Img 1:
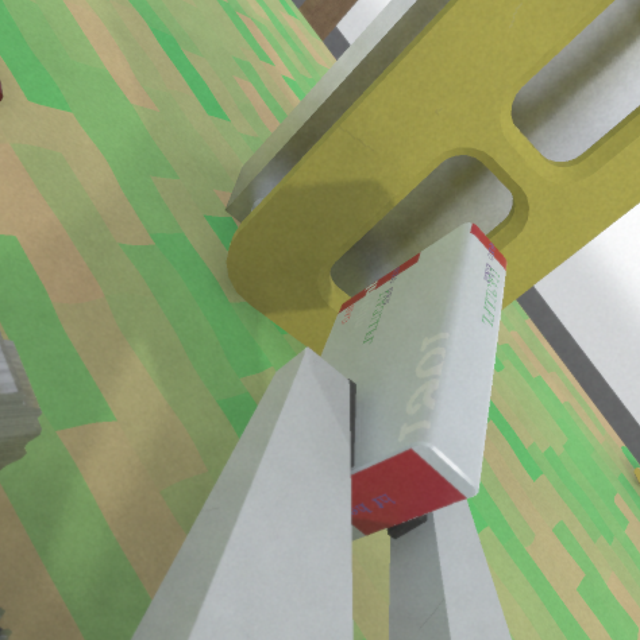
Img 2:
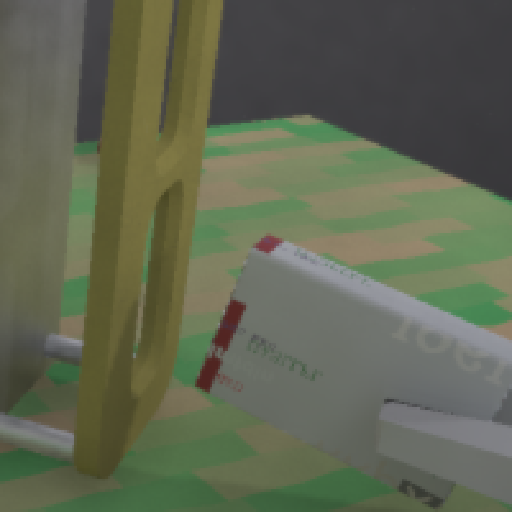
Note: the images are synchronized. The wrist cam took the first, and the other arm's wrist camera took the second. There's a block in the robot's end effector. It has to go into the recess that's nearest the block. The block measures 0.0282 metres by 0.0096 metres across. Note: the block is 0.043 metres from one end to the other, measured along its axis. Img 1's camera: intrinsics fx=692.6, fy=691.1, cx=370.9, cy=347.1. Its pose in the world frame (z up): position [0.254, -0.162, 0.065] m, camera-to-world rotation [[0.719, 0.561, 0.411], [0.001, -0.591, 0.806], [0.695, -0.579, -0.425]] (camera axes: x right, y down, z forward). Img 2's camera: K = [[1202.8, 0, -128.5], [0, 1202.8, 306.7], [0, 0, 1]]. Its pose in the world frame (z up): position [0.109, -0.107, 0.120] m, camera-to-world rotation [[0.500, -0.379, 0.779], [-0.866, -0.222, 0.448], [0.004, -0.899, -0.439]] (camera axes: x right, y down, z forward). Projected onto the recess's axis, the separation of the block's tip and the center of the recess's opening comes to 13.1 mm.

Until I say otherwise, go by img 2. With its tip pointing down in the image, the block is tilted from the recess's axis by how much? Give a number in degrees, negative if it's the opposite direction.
-13
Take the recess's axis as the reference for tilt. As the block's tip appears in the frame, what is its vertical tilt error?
Tip tilted up
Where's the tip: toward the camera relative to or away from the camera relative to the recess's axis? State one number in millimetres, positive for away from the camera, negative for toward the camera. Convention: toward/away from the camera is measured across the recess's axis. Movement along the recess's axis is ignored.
-0.8
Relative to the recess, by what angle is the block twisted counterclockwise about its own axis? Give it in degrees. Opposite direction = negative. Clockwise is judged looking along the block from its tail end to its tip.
-3
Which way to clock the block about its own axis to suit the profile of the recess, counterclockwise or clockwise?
Counterclockwise
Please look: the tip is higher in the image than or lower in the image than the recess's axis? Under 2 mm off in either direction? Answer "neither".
neither
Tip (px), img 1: (419, 285)
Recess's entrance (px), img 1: (419, 249)
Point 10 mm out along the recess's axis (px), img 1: (423, 279)
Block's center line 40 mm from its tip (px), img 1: (363, 486)
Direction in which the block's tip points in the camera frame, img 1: [0.21, -0.65, 0.73]
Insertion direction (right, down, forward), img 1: [0.00, -0.59, 0.81]
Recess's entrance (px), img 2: (157, 291)
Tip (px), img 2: (230, 310)
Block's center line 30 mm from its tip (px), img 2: (402, 393)
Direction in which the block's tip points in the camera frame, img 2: [-0.80, -0.44, 0.41]
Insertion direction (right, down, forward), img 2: [-0.87, -0.22, 0.45]
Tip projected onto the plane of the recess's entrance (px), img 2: (155, 294)
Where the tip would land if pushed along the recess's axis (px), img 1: (415, 246)
